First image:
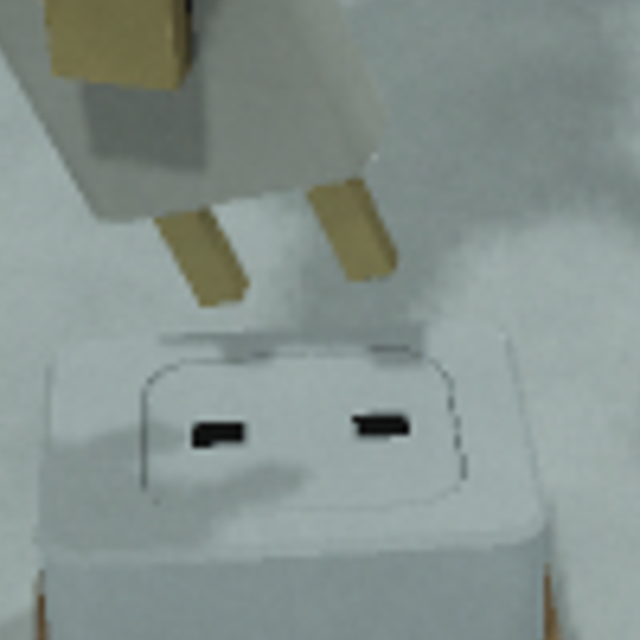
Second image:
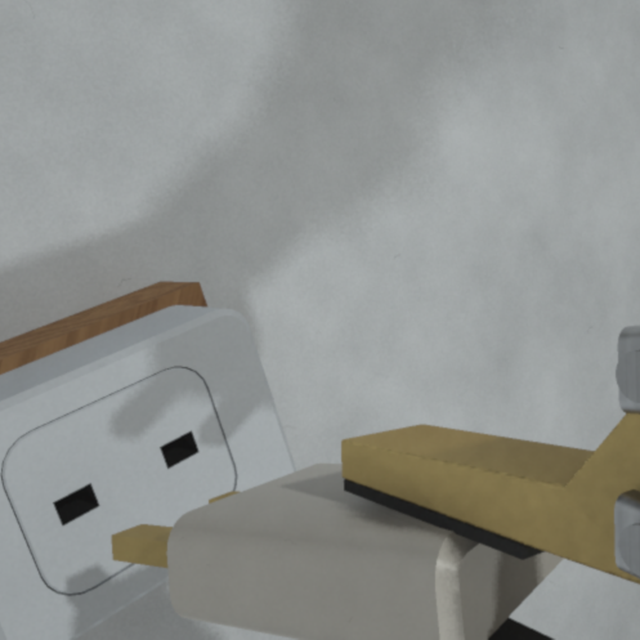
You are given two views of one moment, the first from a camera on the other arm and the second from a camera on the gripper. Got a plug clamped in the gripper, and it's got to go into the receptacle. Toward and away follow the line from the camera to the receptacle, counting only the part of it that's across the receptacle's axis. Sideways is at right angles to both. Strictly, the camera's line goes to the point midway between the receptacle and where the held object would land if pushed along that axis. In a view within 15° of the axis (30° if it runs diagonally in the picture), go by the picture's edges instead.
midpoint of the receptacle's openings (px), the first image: (300, 429)
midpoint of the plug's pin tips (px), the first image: (300, 285)
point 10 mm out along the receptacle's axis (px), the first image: (298, 371)
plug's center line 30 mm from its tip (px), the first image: (206, 104)
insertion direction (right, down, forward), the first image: [0.04, 0.81, 0.59]
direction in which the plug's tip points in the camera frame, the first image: [0.40, 0.75, 0.53]
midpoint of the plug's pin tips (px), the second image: (175, 522)
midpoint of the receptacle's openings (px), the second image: (130, 475)
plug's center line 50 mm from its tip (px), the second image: (423, 546)
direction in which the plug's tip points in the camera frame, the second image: [-0.85, 0.11, 0.52]
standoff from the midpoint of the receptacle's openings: 21.3 mm
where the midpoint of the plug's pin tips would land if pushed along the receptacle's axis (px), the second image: (133, 494)
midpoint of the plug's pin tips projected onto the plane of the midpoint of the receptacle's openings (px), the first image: (304, 412)
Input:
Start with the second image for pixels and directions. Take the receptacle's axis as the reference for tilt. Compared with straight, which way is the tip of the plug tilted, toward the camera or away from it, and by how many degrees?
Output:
Toward the camera, 13°
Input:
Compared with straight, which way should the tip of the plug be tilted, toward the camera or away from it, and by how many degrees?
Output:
Away from the camera, 13°
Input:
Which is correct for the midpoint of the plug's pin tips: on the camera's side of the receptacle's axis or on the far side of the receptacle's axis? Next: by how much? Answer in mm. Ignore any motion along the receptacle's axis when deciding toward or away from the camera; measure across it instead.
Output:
far side, 2.8 mm
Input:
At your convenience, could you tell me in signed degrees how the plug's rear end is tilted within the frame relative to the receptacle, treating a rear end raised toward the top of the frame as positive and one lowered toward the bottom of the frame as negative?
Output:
+17°
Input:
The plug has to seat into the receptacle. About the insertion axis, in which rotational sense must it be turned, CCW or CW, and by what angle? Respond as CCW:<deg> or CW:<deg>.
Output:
CCW:19
